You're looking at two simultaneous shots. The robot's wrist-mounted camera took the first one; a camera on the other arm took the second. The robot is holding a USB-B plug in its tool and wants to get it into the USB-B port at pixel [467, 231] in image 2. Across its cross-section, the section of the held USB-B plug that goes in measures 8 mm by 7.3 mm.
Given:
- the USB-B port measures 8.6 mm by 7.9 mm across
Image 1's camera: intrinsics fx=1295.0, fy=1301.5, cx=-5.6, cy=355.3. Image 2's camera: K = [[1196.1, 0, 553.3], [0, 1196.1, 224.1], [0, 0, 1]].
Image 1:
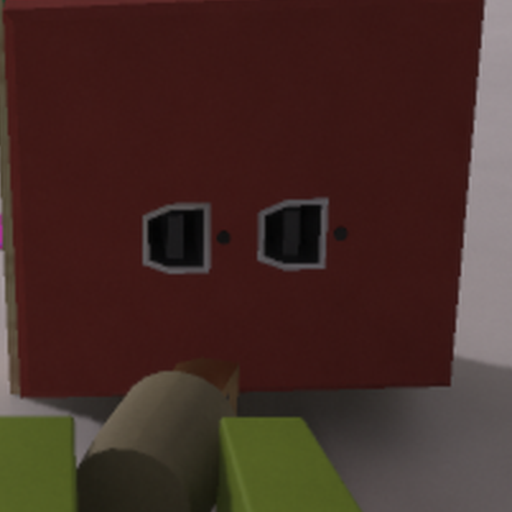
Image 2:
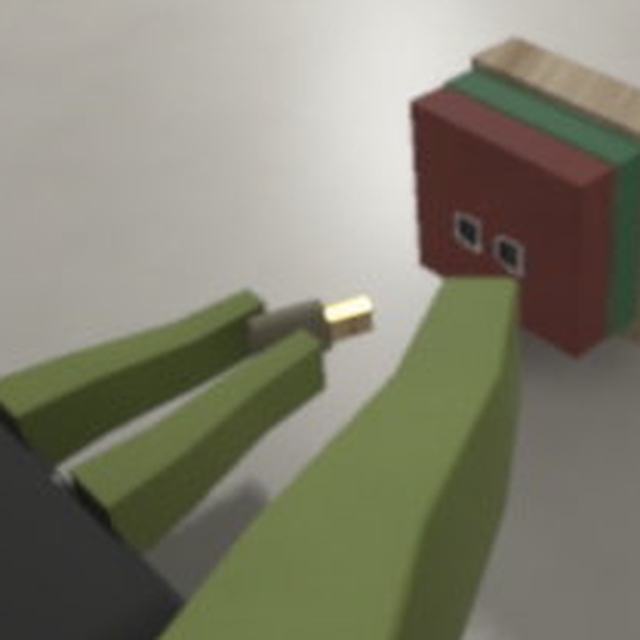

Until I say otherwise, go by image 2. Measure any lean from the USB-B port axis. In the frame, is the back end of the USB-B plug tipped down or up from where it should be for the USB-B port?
up
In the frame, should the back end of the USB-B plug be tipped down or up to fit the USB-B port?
down
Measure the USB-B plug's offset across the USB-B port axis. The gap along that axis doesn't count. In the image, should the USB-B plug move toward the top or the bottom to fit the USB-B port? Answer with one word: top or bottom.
top
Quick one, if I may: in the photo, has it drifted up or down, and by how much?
Down, 5.1 mm
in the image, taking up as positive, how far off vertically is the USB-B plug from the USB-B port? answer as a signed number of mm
-5.1 mm
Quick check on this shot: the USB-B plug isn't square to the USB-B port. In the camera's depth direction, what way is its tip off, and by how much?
Toward the camera, 15°
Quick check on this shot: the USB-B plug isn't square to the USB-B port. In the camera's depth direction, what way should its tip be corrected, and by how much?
Away from the camera, 15°
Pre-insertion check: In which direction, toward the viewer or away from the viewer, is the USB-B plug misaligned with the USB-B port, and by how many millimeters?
Away from the viewer, 4.4 mm
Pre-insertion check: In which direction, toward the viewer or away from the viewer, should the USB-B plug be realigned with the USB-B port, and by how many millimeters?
Toward the viewer, 4.4 mm
